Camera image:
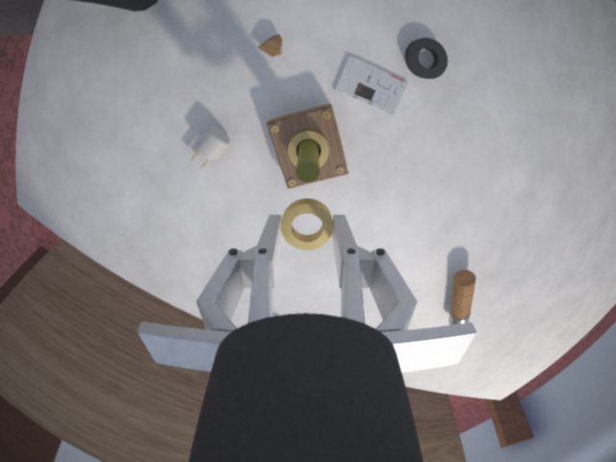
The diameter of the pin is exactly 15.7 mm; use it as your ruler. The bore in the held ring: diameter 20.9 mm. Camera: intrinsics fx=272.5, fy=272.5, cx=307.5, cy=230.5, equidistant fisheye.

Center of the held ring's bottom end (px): (307, 221)
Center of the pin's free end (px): (307, 172)
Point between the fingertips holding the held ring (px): (307, 227)
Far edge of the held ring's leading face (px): (306, 242)
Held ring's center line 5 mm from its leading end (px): (307, 224)
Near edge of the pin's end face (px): (308, 161)
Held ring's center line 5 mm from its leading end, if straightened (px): (307, 225)
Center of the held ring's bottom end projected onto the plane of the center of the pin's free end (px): (307, 217)
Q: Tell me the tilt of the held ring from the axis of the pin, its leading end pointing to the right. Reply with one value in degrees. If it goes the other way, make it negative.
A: -1
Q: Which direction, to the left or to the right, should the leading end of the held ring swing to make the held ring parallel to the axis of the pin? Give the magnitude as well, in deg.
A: Right, 1 deg
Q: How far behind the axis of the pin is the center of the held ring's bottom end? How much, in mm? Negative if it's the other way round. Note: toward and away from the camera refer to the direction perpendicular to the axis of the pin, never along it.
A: 33.2
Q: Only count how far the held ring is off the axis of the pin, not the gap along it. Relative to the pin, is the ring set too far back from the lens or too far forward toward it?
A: Too far back from the lens, 33.2 mm.
